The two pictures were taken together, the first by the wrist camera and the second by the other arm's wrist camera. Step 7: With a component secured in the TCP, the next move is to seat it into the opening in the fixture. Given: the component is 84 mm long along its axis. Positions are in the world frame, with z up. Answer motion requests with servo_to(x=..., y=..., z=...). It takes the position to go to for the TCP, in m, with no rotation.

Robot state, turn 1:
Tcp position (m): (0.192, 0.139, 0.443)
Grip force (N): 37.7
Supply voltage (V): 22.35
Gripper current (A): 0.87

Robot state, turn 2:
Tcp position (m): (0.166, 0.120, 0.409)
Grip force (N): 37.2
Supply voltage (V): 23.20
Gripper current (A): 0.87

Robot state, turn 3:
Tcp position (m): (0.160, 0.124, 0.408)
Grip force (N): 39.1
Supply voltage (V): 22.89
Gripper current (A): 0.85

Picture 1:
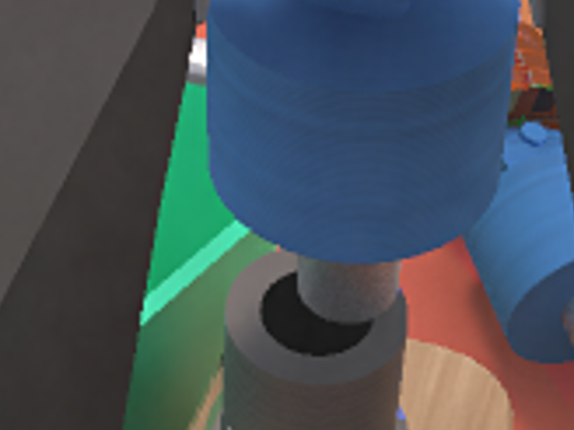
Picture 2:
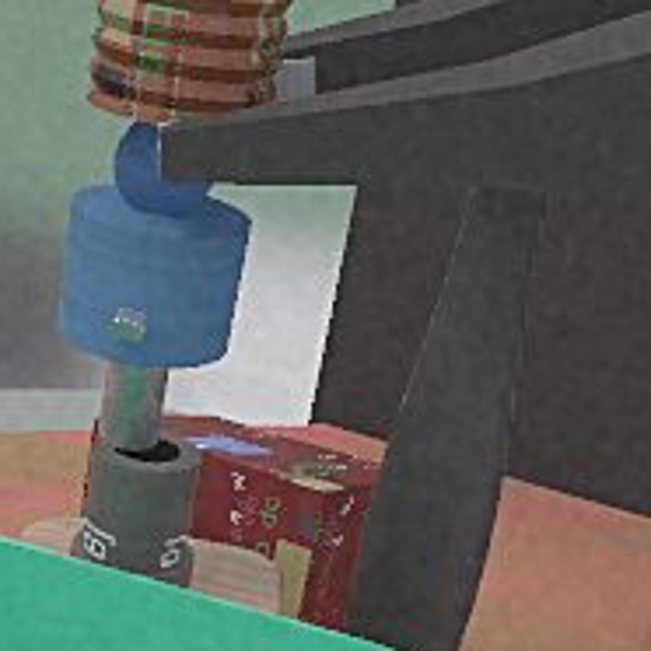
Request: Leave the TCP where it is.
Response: servo_to(x=0.160, y=0.124, z=0.408)
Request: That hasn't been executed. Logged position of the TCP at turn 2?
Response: (0.166, 0.120, 0.409)
